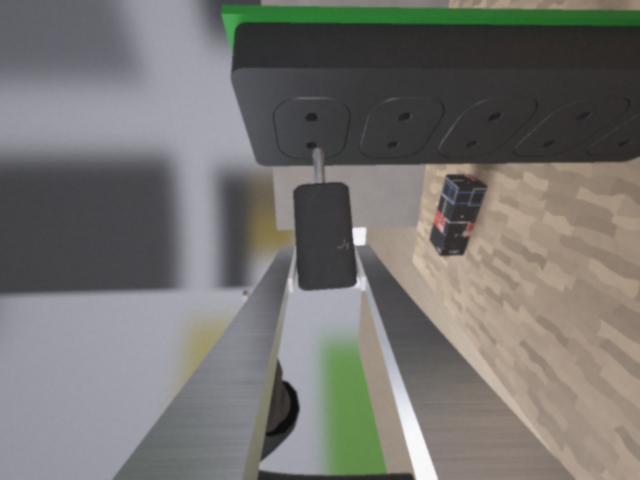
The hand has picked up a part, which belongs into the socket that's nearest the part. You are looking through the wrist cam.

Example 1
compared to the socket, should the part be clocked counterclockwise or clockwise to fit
clockwise
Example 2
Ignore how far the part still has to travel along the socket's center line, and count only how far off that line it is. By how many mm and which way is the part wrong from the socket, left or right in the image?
2 mm right
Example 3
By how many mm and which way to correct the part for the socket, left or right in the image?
2 mm left
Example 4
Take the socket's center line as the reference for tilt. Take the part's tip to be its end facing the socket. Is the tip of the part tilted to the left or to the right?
The tip is tilted to the left.
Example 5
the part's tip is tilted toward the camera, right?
yes
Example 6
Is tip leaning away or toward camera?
toward
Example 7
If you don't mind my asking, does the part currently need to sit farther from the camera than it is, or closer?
closer
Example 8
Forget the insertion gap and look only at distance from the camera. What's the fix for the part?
Move it toward the camera.
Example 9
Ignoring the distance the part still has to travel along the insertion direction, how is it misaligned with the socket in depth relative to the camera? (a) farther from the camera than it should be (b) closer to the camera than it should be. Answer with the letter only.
a
